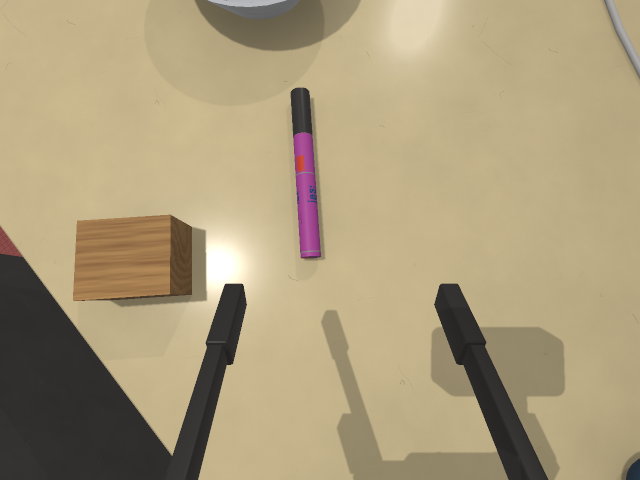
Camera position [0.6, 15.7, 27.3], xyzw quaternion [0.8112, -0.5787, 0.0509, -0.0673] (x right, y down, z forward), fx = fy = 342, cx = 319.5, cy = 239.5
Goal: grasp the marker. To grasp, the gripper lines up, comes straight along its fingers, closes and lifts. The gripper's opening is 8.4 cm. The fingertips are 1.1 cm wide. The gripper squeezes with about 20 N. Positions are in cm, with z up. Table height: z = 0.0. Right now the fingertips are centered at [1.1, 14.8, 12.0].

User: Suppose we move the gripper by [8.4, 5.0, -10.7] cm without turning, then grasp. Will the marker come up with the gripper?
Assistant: Yes.

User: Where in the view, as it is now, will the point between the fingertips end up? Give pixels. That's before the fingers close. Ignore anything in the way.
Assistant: [305, 173]
